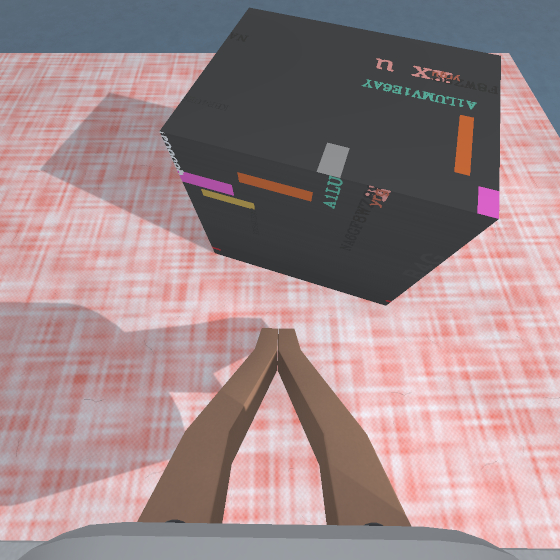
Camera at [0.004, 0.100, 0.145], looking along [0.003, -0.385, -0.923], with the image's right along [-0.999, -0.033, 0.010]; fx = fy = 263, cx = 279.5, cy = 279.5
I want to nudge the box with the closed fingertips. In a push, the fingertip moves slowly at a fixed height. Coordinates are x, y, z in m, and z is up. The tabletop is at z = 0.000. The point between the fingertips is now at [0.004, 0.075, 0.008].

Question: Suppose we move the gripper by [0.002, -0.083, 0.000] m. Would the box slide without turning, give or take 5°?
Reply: No.
